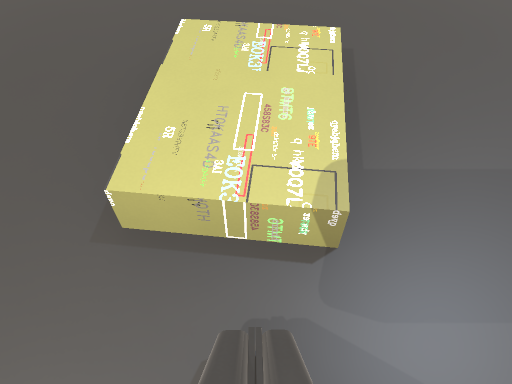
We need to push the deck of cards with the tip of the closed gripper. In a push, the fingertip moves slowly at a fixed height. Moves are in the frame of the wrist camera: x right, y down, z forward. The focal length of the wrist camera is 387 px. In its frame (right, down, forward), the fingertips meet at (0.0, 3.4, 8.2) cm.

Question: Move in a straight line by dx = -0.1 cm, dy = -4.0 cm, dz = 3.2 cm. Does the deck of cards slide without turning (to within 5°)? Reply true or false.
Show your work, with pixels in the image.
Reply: The push goes from (255, 350) to (251, 171).
In the image, it goes mostly up.
The center of mass is at (246, 113). Projected to the push's height, it's at (246, 121).
The push's line passes through the center of mass.
Pushing up, through the center of mass, slides it with almost no turn.
Answer: true
